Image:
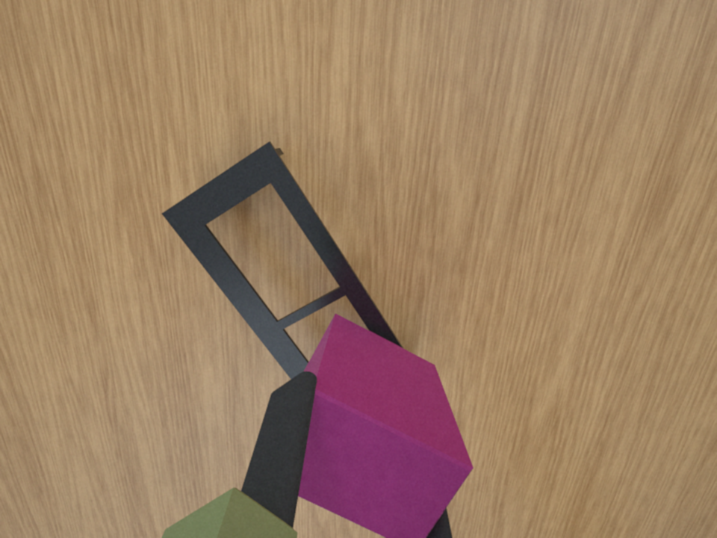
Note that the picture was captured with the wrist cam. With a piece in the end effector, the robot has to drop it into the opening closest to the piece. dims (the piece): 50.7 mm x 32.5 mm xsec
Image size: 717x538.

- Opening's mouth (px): (344, 356)
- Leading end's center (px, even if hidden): (368, 368)
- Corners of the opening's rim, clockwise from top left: (282, 329), (345, 295), (402, 381), (342, 409)
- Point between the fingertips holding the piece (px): (363, 446)
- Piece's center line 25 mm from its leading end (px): (368, 396)
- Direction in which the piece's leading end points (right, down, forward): [0.02, -0.19, 0.98]
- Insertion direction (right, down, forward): [0.03, -0.35, 0.94]
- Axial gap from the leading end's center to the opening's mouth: 6 mm
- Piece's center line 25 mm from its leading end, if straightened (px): (367, 405)
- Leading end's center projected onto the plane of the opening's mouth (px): (368, 360)
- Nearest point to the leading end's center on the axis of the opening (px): (343, 363)
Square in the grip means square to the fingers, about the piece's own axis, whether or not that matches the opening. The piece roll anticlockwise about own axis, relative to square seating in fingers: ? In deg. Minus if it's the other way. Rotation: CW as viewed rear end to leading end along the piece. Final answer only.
+22
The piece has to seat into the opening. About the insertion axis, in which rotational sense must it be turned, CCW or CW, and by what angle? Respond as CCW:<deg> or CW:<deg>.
CW:31
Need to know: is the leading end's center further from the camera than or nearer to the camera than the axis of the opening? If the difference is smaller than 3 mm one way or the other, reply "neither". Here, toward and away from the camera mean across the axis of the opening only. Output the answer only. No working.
neither
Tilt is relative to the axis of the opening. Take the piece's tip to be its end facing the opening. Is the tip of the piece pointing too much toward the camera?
No
